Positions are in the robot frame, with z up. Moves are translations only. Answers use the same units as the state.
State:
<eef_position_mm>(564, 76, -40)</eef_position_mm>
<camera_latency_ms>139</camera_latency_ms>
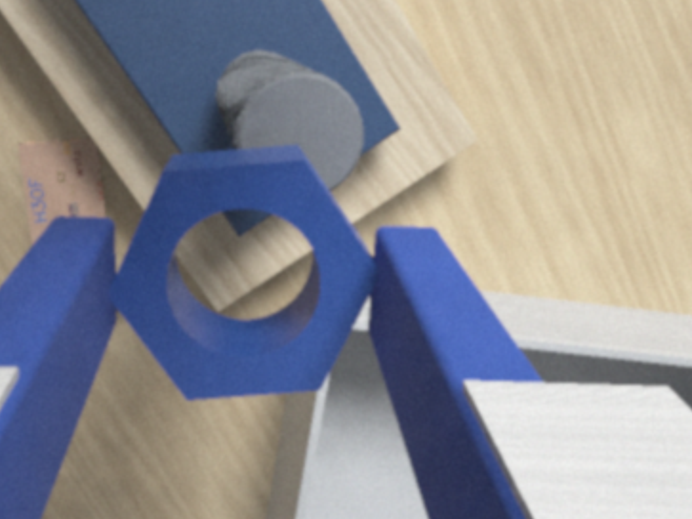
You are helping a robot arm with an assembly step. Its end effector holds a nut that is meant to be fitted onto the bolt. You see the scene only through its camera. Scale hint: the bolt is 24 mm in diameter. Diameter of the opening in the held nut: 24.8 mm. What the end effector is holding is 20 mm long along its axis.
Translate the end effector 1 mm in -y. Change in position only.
(0, -1, 0)
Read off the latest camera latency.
139 ms
